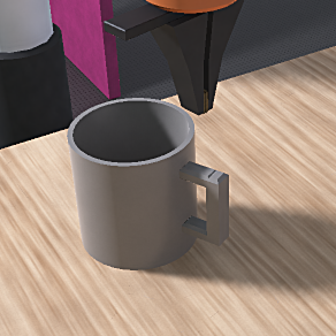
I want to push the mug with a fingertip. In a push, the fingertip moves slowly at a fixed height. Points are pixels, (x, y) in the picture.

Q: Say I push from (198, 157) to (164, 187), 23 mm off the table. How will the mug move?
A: It slides along with almost no turn.
